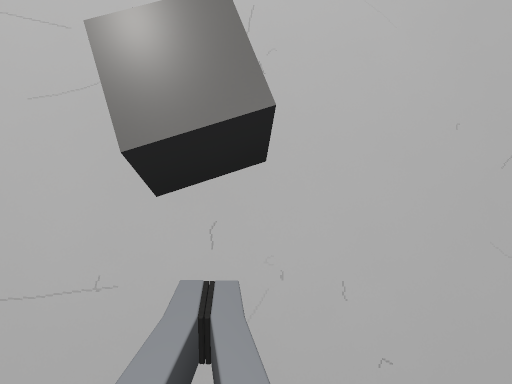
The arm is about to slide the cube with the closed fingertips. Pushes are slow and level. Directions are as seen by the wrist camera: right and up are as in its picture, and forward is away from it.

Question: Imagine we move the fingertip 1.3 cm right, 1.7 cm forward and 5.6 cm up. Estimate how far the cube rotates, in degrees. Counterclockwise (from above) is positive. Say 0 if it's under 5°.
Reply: 28

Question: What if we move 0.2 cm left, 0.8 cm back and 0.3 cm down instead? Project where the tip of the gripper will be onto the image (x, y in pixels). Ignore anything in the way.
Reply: [201, 320]

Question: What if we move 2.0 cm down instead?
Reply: [209, 363]

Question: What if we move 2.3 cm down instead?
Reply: [209, 373]

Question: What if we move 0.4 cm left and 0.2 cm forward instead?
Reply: [198, 301]
